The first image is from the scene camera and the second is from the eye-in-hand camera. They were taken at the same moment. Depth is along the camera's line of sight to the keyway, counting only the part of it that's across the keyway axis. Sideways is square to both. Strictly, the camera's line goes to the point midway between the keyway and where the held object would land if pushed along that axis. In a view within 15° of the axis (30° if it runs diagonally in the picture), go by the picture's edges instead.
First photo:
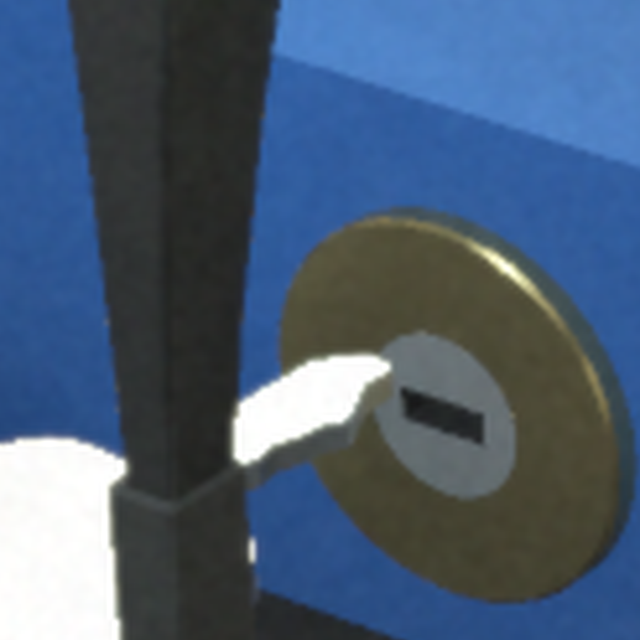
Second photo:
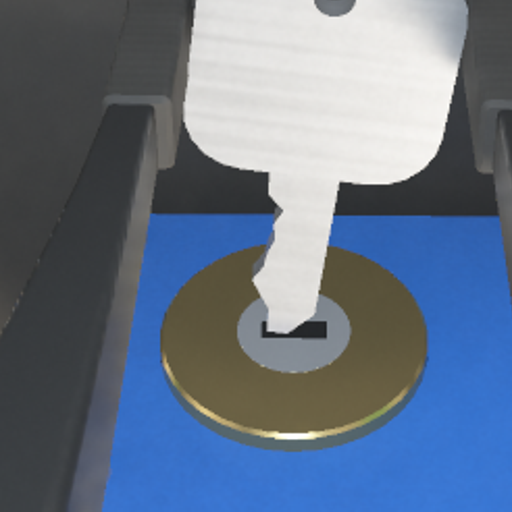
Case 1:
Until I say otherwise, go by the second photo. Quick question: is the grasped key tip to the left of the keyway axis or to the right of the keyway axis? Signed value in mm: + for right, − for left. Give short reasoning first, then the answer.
Tip at (277, 324), keyway at (293, 329)
Gap along the axis ≈ 9.0 mm
Pushed straight in, it lands at (278, 382)
Its miss has a component of 16.3 px left
Scale that way ≈ 8.74 px/mm
Offset = 16.3 / 8.74 = 1.9 mm
=> -1.9
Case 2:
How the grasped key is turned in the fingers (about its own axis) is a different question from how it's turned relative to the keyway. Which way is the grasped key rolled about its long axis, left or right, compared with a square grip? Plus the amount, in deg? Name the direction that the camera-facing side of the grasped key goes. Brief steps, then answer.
Across its tip, its midline runs from (267, 323) to (287, 325)
Square in the fingers, that would run from (267, 323) to (287, 325)
So it's rolled about 0°
=> 0 deg
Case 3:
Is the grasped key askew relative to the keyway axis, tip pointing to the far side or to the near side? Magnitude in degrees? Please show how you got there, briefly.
If it were straight, the grasped key would be seen about 45° from end-on
It's seen about 49° from end-on
Its back end leans 49 - 45 = 4° to the far side, so its tip points to the near side
=> 4 deg to the near side
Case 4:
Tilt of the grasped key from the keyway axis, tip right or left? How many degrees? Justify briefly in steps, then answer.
Tip at (277, 324)
30 mm back along its center line: (317, 91)
If it were straight, that would be at (274, 101)
The difference has a component of 43.2 px right
At about 10.26 px/mm, that's 43.2 / 10.26 = 4.2 mm
Its back end leans asin(4.2 / 30) = 8° that way, so its tip points left
=> 8 deg left
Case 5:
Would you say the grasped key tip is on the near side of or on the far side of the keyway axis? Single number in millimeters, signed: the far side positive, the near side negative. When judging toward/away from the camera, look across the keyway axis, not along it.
-8.0
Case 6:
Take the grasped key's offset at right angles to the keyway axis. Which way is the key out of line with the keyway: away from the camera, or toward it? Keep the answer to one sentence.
It is out of line toward the camera.
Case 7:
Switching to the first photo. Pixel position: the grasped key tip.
(381, 375)
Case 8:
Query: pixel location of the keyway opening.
(443, 416)
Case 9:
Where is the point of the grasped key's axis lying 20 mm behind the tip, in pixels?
(175, 497)
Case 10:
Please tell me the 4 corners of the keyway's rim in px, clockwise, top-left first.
(401, 385), (484, 413), (485, 446), (402, 418)
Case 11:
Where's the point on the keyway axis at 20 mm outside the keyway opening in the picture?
(272, 530)
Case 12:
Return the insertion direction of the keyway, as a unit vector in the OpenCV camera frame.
[0.52, -0.46, 0.72]
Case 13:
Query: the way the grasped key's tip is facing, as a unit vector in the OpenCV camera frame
[0.64, -0.47, 0.61]
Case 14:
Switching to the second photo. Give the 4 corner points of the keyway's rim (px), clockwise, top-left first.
(261, 320), (326, 321), (326, 338), (260, 338)
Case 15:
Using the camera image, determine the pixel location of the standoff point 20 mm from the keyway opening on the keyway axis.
(293, 198)
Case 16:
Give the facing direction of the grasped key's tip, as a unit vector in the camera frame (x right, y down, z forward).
[-0.14, 0.88, 0.46]
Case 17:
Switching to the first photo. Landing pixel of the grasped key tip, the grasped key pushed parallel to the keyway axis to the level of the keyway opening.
(457, 326)
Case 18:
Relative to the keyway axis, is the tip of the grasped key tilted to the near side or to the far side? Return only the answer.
Near side
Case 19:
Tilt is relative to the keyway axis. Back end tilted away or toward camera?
away
